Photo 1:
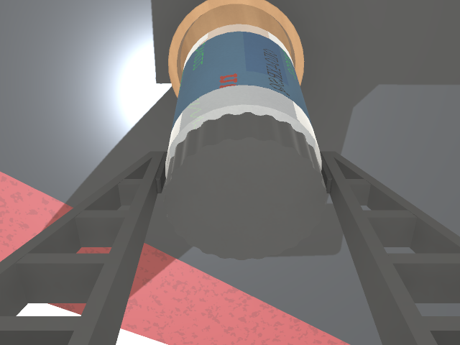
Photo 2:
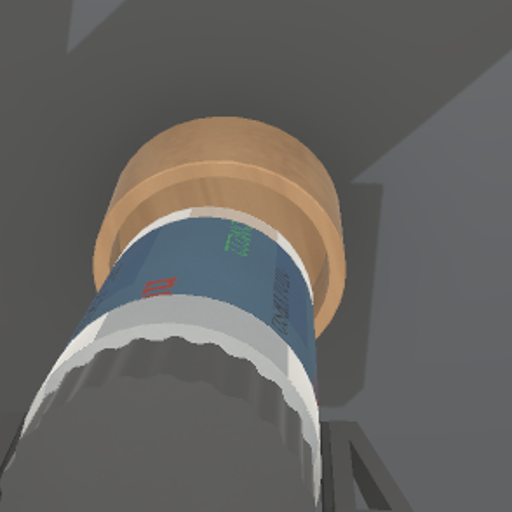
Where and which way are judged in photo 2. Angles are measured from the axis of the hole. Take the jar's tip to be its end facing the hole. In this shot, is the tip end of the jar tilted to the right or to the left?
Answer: It's tilted to the right.
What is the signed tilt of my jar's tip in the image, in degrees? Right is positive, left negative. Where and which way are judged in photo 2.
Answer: 3°
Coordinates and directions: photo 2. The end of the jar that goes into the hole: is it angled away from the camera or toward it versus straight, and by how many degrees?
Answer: Away from the camera, 15°
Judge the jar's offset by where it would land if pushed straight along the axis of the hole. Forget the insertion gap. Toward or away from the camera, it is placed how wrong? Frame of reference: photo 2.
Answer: Too much toward the camera
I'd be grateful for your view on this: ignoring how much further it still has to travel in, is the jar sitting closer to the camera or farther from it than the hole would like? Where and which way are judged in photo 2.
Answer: closer
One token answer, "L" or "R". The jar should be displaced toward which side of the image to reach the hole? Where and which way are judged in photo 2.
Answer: R
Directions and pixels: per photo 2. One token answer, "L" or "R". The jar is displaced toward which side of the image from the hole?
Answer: L
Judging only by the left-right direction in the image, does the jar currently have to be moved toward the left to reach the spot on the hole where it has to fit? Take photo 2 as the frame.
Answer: No
